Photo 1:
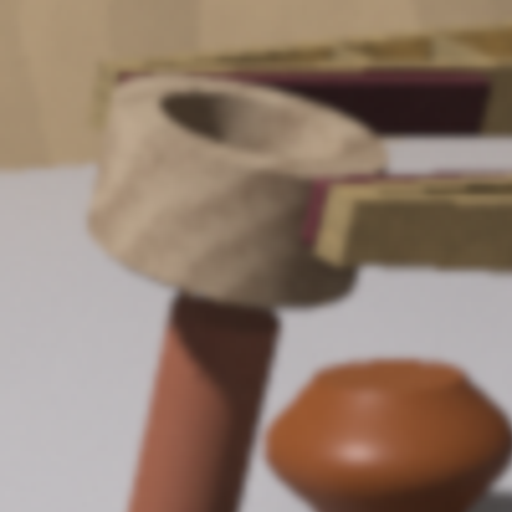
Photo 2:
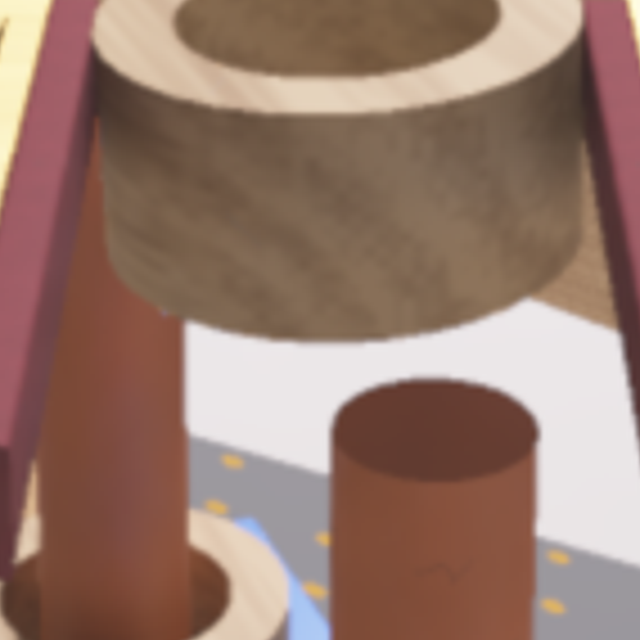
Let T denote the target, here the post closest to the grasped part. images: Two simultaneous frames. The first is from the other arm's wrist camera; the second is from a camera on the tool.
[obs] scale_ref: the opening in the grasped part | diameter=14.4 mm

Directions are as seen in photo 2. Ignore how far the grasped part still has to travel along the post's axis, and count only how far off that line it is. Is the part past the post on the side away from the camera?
Yes
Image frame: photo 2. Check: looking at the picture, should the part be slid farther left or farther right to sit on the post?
Farther right
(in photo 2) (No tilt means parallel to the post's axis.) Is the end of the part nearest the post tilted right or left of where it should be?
right
